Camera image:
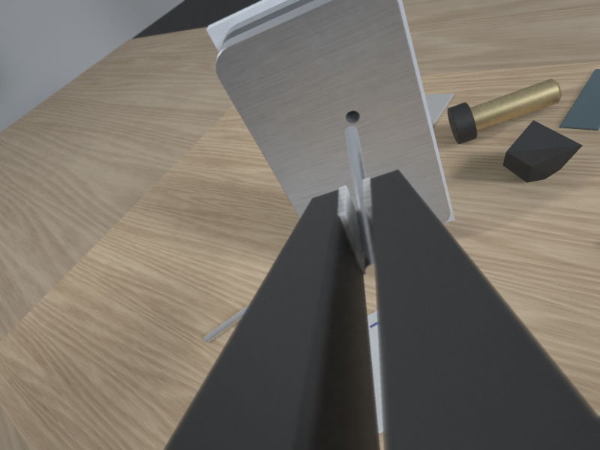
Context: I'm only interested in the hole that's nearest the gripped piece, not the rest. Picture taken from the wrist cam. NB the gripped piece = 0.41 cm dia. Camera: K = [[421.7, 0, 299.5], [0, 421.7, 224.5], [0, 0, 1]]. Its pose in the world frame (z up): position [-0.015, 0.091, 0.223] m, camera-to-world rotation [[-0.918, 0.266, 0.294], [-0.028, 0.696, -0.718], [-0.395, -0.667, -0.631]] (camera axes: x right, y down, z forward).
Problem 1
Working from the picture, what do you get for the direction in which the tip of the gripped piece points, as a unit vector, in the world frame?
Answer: [0.04, -1.00, -0.05]

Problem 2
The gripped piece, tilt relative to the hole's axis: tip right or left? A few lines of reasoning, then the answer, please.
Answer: Tip at (351, 131)
50 mm back along its center line: (368, 234)
If it were straight, that would be at (363, 244)
The difference has a component of 6.3 px right
At about 4.31 px/mm, that's 6.3 / 4.31 = 1.5 mm
Its rear end leans asin(1.5 / 50) = 2° that way, so its tip points left
So: Left

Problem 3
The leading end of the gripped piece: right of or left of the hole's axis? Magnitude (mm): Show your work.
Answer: Tip at (351, 131), hole at (352, 117)
Gap along the axis ≈ 26.1 mm
Pushed straight in, it lands at (347, 93)
Its miss has a component of 3.0 px left
Scale that way ≈ 2.7 px/mm
Offset = 3.0 / 2.7 = 1.1 mm
So: 1.1 mm left

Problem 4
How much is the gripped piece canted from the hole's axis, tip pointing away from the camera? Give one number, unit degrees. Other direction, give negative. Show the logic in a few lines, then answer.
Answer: If it were straight, the gripped piece would be seen about 32° from end-on
It's seen about 29° from end-on
Its rear end leans 32 - 29 = 3° towards the camera, so its tip points away from the camera
So: 3

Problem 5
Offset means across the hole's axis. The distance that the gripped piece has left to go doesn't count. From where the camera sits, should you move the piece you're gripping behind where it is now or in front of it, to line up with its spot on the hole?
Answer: Behind

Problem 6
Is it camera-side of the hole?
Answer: Yes.

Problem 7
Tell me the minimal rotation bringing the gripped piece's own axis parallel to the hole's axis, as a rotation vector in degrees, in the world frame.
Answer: [-3, 0, -2]

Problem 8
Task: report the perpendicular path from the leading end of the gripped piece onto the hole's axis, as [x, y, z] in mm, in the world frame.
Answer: [1.1, 0.0, -10.1]

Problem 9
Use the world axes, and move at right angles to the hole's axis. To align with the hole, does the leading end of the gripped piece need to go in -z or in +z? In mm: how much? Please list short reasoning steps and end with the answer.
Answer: Move right ≈ 1.1 mm, along [-0.98, 0.00, -0.22]
Move away from the camera ≈ 10.1 mm, along [0.22, 0.00, -0.98]
z: 1.1 × -0.22 + 10.1 × -0.98 = -10.1 mm
So: 10.1 mm -z

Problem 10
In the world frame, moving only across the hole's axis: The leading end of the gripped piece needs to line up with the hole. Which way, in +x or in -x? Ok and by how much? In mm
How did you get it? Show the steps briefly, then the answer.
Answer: Move right ≈ 1.1 mm, along [-0.98, 0.00, -0.22]
Move away from the camera ≈ 10.1 mm, along [0.22, 0.00, -0.98]
x: 1.1 × -0.98 + 10.1 × 0.22 = 1.1 mm
So: 1.1 mm +x
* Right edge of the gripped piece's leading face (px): (357, 130)
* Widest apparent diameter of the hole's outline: 14 px
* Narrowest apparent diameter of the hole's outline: 12 px
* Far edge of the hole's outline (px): (353, 123)
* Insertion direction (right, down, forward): [0.03, -0.70, 0.72]
